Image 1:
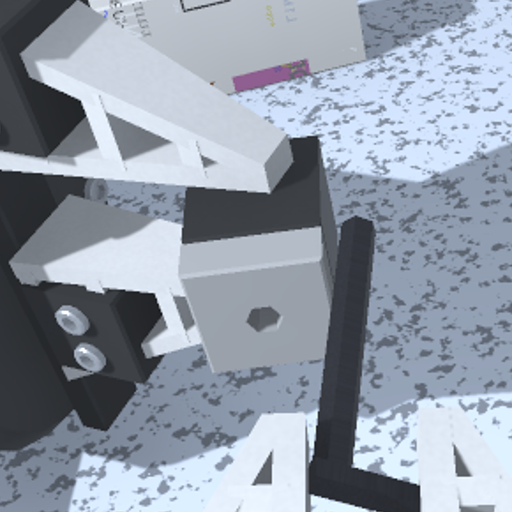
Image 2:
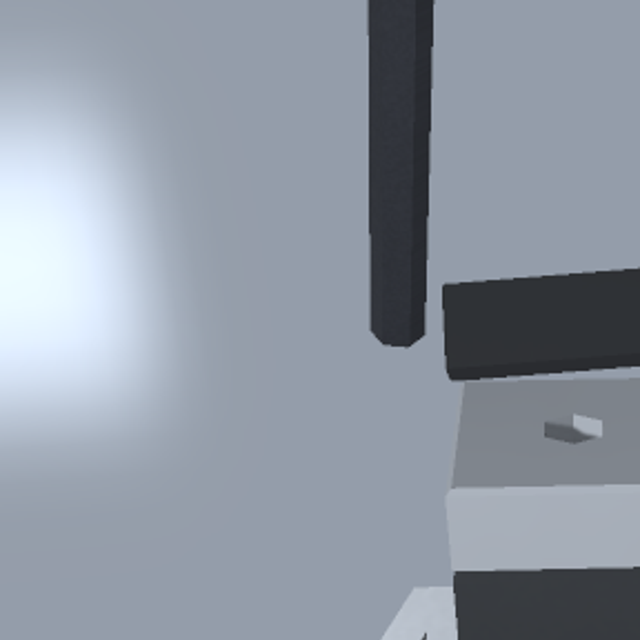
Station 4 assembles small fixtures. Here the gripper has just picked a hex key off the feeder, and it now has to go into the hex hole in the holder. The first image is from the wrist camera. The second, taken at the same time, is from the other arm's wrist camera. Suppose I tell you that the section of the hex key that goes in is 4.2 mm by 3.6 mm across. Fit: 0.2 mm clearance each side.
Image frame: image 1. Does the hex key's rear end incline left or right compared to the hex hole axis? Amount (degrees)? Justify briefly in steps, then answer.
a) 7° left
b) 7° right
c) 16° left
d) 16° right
Tip at [358, 227]
30 mm back along its center line: [334, 445]
If it were straight, that would be at [372, 419]
The difference has a component of 36.7 px left
At about 10.13 px/mm, that's 36.7 / 10.13 = 3.6 mm
Its rear end leans asin(3.6 / 30) = 7° that way, so its tip points right
Answer: a

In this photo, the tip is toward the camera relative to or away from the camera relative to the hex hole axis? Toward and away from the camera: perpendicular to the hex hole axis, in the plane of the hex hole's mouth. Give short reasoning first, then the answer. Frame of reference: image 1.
Image 1: tip at [358, 227], hex hole at [264, 319]
Image 2: tip at [397, 335], hex hole at [573, 428]
Let g be the gap along the axis, d the offset away from image 1's camera, and s the offset to the right in image 1
s ≈ 11.5 mm
In image 1 it looks -10.9 mm out along the axis: 0.67 g + 0.74 d - 0.05 s = -10.9
In image 2 it looks 7.3 mm out along the axis: 0.9 g - 0.07 d + 0.43 s = 7.3
Solving: g = 1.4 mm, d = -15.2 mm
Answer: Toward

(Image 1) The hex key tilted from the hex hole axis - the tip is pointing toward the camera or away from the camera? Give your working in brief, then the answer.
If it were straight, the hex key would be seen about 38° from end-on
It's seen about 46° from end-on
Its rear end leans 46 - 38 = 8° away from the camera, so its tip points toward the camera
Answer: Toward
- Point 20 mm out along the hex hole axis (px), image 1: [262, 439]
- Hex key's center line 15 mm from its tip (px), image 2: [399, 143]
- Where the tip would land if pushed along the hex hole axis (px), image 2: [399, 353]
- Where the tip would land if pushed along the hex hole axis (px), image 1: [358, 219]
